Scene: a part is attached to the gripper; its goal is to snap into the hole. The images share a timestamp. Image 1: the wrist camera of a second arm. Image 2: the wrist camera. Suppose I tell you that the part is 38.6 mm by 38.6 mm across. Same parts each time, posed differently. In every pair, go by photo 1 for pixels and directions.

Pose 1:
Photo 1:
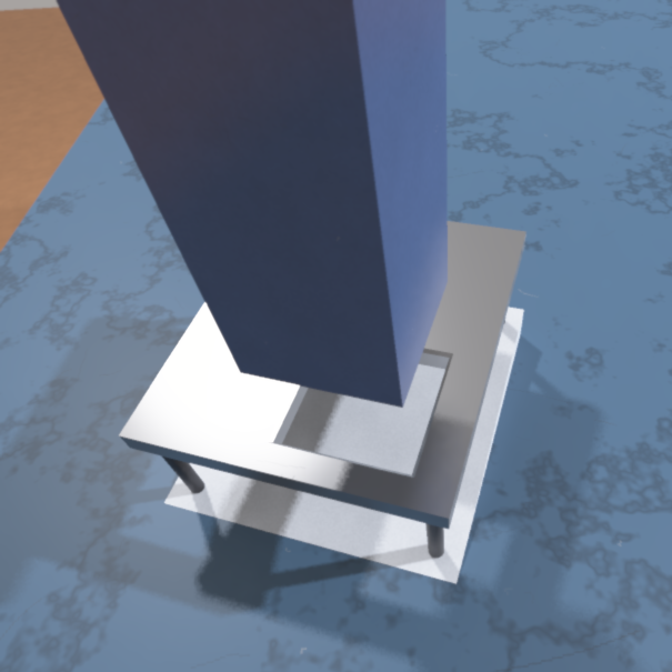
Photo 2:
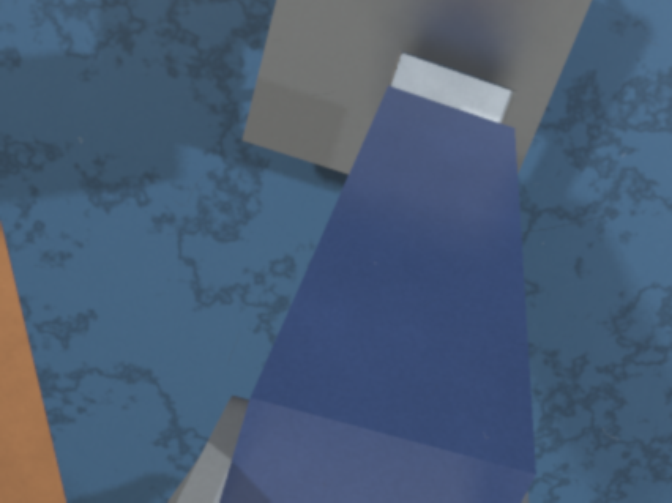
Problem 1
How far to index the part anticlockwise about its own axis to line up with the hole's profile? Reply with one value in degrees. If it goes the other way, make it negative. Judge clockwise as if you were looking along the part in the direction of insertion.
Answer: 0
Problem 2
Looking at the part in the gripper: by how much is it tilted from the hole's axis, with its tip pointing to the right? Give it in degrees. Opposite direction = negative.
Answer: 0
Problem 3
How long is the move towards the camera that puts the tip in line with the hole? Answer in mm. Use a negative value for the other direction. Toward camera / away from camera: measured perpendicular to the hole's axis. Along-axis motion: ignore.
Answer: 0.0
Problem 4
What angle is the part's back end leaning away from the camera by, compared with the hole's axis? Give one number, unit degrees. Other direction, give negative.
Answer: 0
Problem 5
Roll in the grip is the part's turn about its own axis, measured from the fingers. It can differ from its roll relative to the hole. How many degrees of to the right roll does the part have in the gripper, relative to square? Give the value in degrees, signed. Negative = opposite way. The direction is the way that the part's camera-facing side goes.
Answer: 0
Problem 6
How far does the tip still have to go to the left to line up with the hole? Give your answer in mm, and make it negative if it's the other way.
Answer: 0.0

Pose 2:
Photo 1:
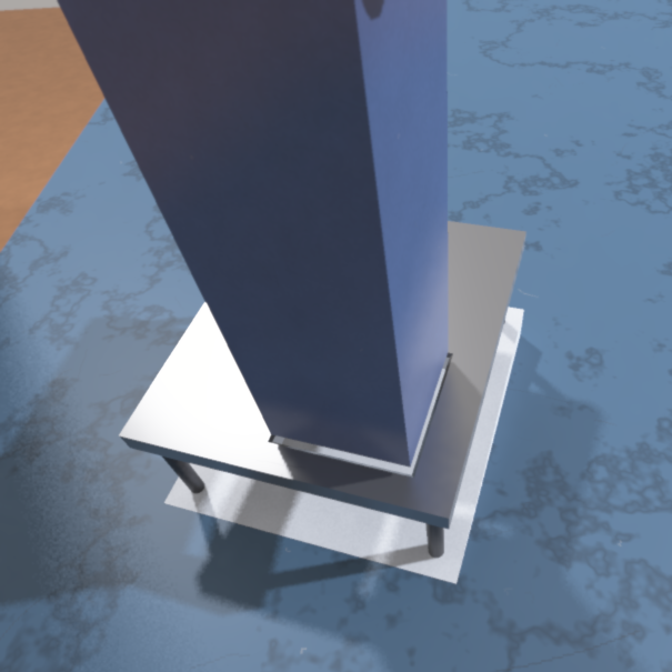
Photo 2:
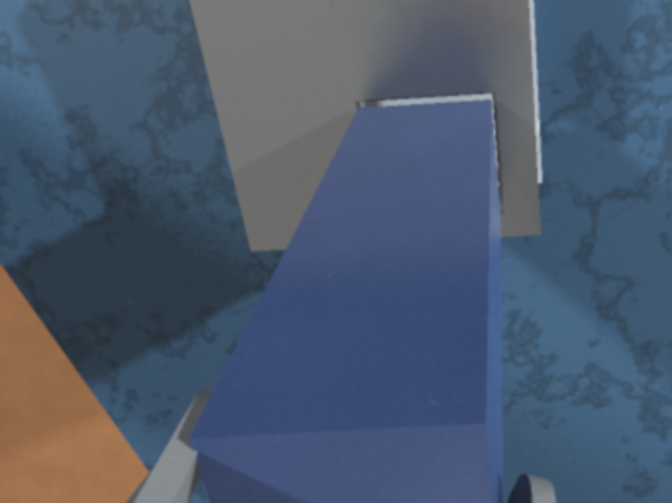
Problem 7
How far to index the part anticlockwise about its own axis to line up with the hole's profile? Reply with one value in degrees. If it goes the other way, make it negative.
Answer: 0
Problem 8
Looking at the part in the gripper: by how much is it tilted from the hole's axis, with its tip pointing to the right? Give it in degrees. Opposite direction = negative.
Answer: 0
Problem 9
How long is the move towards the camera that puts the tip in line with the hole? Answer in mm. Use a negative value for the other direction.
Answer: -0.1
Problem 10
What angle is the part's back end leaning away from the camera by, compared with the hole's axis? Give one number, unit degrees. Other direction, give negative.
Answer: 0
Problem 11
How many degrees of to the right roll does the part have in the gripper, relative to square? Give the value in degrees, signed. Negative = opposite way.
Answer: 24
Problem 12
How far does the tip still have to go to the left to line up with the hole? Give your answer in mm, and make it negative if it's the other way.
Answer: 0.0
